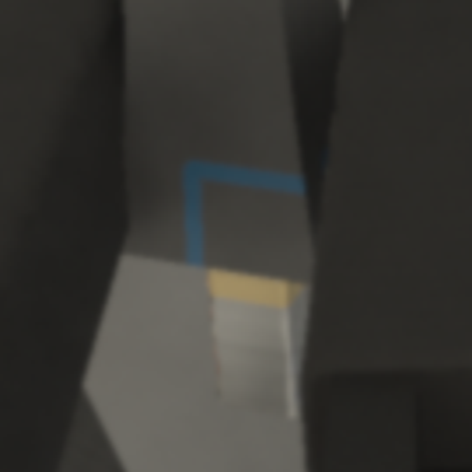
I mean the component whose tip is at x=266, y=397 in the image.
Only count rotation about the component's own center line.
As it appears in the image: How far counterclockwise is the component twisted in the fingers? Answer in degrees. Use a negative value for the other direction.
-20

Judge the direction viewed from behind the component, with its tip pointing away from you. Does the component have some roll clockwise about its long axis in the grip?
Yes

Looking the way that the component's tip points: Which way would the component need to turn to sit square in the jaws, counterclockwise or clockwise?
Counterclockwise
